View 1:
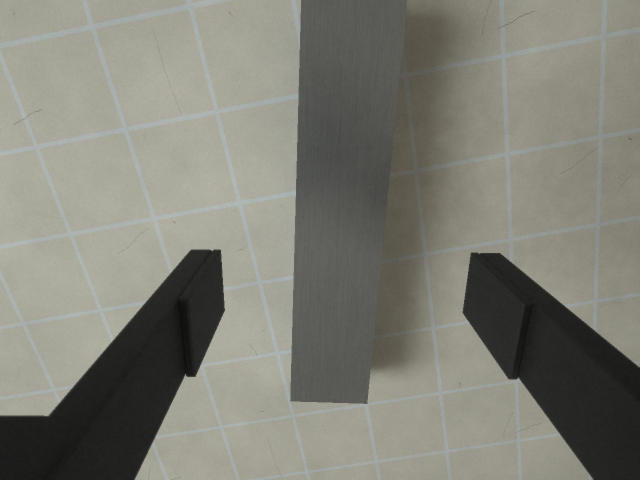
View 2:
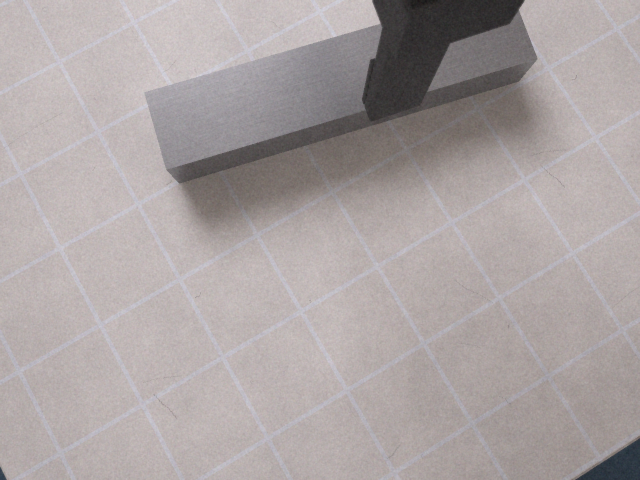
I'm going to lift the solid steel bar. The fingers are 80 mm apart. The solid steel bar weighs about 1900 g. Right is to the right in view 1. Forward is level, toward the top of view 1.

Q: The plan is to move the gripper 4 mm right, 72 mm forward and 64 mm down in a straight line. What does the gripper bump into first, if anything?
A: Nothing
